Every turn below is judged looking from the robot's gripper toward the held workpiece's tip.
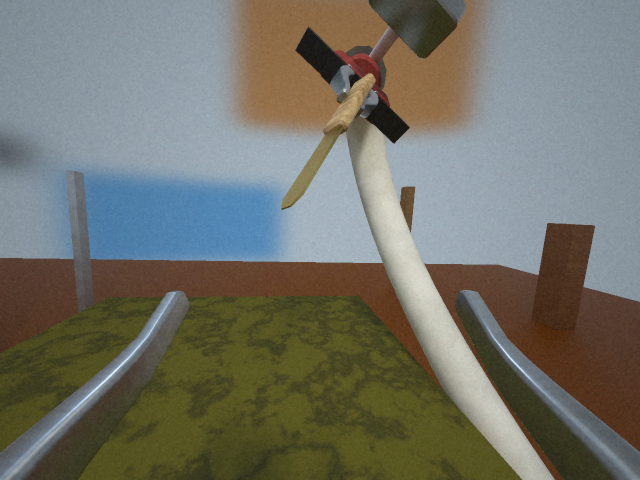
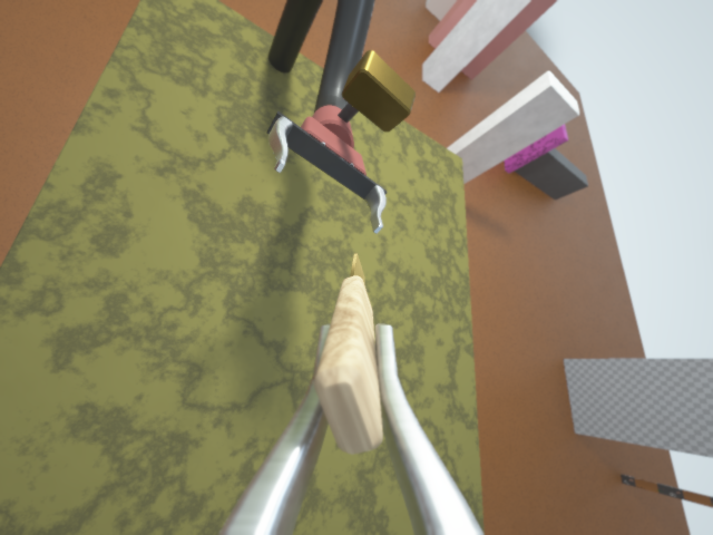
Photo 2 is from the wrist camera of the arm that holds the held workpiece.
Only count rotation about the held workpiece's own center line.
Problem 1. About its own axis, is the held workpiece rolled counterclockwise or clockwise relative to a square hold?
counterclockwise
